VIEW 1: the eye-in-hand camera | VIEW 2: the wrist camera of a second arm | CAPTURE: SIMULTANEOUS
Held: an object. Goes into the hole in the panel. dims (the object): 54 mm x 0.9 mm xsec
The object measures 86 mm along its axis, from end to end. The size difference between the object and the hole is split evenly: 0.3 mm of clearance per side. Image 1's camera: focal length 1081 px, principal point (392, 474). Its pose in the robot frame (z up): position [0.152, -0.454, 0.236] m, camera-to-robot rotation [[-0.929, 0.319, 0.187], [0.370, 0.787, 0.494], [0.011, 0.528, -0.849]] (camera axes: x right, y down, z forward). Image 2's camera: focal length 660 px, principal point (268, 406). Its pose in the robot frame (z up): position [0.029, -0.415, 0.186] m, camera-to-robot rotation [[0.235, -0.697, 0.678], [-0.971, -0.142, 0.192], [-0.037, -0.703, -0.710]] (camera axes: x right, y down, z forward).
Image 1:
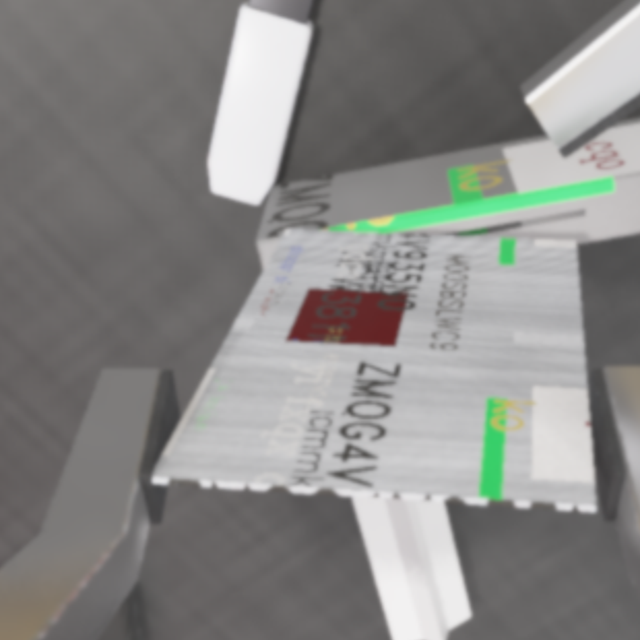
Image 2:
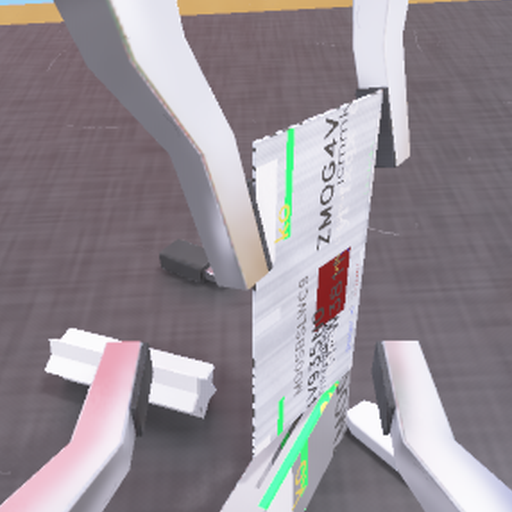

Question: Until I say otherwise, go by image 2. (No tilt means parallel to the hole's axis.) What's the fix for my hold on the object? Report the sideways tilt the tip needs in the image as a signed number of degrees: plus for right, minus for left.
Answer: 3°
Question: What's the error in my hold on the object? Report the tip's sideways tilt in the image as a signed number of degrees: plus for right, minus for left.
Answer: -3°
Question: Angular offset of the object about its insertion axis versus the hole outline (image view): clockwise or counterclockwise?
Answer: clockwise
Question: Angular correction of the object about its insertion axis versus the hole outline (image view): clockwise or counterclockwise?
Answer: counterclockwise
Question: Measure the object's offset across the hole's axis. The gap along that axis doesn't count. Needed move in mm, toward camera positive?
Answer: 1.2 mm
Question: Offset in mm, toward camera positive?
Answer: -1.2 mm
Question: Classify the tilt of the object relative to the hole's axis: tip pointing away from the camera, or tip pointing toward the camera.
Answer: toward
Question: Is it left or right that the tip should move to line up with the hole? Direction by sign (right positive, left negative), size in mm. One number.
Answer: -3.5
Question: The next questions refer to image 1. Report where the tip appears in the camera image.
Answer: (429, 236)
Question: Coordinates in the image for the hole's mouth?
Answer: (443, 237)
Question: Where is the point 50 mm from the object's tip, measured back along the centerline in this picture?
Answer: (400, 358)
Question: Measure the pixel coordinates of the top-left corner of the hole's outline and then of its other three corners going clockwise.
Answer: (308, 258), (580, 209), (580, 216), (310, 265)
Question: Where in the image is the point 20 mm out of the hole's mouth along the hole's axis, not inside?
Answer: (449, 276)
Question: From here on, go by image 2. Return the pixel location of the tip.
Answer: (305, 408)
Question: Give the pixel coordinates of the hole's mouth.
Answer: (294, 424)
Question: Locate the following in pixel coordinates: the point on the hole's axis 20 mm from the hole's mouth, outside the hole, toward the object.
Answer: (293, 377)
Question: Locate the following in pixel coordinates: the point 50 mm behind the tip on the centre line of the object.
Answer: (315, 259)
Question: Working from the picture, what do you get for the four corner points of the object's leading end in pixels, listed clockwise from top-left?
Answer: (255, 453), (346, 369), (349, 370), (257, 454)
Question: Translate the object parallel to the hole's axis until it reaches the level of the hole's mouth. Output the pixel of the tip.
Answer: (305, 421)
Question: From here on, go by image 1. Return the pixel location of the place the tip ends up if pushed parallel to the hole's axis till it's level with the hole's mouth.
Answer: (428, 226)
